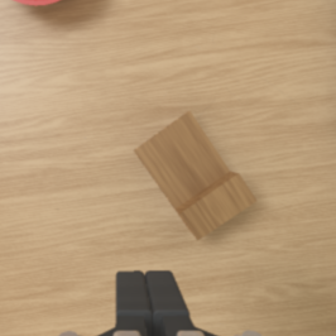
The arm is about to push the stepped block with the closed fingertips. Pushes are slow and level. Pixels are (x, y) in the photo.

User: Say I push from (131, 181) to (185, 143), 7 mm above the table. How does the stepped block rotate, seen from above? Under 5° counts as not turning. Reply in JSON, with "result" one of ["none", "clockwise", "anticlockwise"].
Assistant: {"result": "clockwise"}
